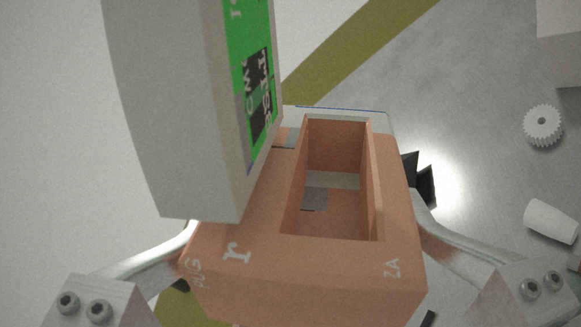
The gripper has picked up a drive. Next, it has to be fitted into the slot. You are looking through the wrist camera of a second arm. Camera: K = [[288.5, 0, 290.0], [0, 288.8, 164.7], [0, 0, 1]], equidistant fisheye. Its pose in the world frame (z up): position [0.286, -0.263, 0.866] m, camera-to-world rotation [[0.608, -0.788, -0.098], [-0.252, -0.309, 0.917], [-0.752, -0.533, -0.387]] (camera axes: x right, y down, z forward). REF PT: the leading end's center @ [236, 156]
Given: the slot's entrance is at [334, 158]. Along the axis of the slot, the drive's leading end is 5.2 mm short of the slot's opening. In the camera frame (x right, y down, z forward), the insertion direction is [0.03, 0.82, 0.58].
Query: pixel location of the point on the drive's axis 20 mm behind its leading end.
[223, 80]
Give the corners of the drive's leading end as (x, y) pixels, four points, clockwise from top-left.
[236, 121], [281, 119], [237, 223], [165, 217]
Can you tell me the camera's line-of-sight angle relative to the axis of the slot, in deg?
56
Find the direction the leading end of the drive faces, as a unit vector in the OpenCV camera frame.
[0.07, 0.86, 0.51]
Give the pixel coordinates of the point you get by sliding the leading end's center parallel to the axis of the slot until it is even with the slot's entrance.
[238, 173]
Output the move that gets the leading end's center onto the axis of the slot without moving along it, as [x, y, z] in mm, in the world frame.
[18.4, -1.5, -19.1]
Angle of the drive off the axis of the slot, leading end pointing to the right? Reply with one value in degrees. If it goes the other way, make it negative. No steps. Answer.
2
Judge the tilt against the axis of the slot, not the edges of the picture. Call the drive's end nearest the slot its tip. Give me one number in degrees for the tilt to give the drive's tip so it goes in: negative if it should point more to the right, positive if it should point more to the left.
+2°
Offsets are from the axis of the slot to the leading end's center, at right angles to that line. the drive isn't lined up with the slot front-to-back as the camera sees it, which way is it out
forward, toward the camera
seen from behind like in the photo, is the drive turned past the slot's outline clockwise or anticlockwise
anticlockwise
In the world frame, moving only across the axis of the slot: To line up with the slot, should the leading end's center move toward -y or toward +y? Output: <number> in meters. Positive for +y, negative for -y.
-0.0015
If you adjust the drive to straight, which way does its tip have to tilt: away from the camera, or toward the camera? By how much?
Away from the camera, 5 degrees
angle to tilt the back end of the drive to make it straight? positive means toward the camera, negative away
+5°
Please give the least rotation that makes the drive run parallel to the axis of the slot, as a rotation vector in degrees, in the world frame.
[4, 1, -4]
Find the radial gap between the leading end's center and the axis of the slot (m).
0.0265
